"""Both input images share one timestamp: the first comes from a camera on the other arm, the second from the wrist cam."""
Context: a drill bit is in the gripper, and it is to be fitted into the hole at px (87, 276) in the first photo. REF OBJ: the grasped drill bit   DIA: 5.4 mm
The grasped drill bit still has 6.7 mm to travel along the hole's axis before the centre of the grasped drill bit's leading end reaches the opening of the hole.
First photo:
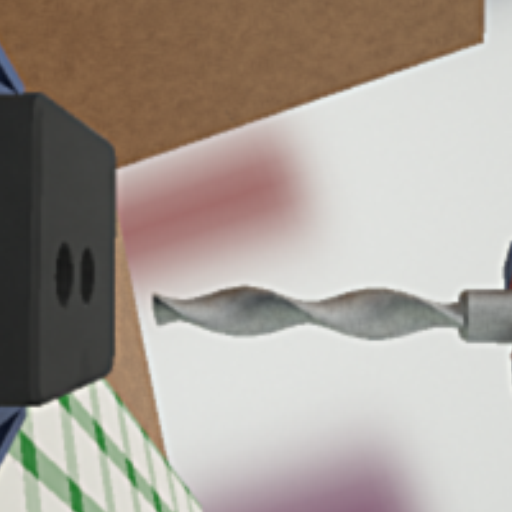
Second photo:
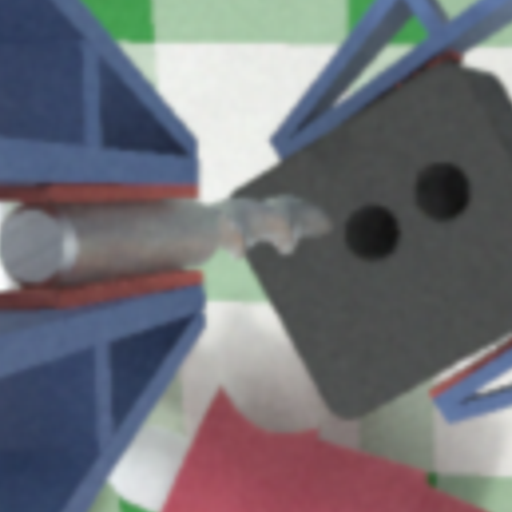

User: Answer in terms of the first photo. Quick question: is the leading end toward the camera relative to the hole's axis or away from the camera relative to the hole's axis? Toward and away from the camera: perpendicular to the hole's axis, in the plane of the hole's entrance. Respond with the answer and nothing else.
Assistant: away
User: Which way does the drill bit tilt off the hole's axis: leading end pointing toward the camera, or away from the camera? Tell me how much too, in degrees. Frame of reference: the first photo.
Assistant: 3° away
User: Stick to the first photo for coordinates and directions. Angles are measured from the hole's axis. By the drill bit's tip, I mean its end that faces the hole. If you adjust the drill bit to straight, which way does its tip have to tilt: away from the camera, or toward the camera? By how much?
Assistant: Toward the camera, 3 degrees
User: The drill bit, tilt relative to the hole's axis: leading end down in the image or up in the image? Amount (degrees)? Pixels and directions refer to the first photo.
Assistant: 1° up
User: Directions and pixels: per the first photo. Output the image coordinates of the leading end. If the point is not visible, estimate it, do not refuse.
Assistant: [156, 309]
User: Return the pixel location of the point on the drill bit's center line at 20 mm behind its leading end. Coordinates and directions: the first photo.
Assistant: [346, 313]
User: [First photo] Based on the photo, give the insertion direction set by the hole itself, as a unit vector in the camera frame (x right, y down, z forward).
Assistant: [-0.99, 0.00, 0.15]
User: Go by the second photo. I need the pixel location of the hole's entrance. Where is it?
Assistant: [371, 232]
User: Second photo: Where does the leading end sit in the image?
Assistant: [307, 223]
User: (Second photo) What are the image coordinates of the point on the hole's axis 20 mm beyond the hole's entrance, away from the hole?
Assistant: [308, 246]
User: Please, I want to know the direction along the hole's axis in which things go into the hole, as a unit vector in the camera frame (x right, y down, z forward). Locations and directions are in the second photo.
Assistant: [0.27, -0.06, 0.96]
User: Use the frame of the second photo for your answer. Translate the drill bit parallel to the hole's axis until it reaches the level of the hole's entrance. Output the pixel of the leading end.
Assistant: [328, 219]
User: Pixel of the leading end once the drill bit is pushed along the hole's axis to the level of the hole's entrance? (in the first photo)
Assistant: [95, 309]
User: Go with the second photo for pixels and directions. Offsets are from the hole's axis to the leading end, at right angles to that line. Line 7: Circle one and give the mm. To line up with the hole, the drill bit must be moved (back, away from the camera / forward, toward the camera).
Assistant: Forward, toward the camera, 4 mm
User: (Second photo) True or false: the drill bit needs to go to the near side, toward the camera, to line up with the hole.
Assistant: True
